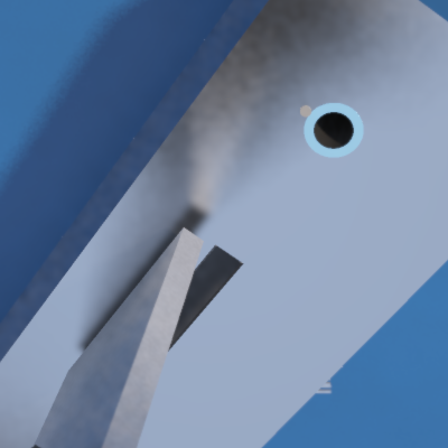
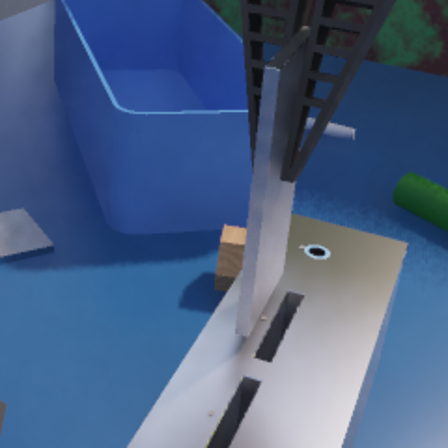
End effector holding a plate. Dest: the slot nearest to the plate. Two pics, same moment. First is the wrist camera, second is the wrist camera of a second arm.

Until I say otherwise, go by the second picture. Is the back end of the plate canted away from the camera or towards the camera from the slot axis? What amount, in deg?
1° towards
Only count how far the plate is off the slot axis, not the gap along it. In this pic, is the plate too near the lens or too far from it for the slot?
Too far
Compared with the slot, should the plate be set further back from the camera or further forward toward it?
Further forward
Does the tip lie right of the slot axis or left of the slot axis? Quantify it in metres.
0.0081 m left
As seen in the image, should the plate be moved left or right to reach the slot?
Right
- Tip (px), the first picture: (132, 308)
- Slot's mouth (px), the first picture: (165, 330)
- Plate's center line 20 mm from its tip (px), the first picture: (107, 370)
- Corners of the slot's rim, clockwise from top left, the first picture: (215, 247), (240, 263), (119, 405), (96, 391)
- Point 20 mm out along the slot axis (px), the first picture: (147, 392)
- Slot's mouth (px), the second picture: (280, 323)
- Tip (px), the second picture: (260, 301)
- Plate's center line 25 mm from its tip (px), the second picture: (267, 241)
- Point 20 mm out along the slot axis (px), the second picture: (288, 275)
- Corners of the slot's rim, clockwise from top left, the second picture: (289, 290), (304, 294), (270, 362), (253, 356)
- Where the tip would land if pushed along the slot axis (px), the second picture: (258, 311)
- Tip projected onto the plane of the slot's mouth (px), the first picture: (136, 296)
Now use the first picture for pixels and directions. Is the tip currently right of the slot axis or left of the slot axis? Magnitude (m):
0.0074 m left
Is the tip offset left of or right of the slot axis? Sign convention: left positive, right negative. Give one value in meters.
0.0074
